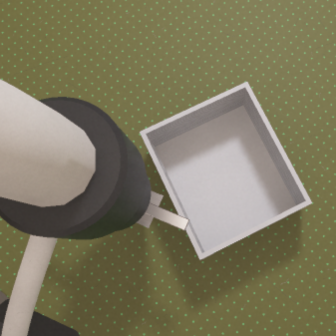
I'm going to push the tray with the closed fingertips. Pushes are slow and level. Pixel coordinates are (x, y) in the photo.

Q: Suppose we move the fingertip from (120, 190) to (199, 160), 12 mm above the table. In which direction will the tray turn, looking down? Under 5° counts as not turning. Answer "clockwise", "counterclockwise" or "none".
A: clockwise
